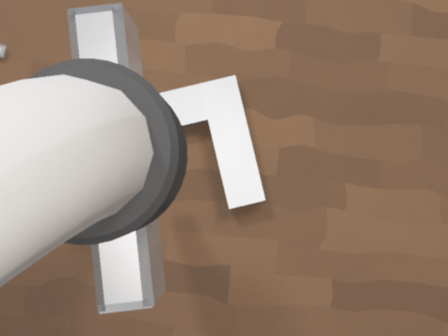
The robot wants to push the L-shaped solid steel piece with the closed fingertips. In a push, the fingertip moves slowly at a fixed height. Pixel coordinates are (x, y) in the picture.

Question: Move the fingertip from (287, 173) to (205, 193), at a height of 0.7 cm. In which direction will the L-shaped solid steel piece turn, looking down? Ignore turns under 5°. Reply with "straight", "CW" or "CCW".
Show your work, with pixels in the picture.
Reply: In the picture, it goes mostly left.
The center of mass is at (218, 132).
The push's line passes below the center of mass.
Pushing left, below the center of mass, turns it clockwise.
Answer: CW
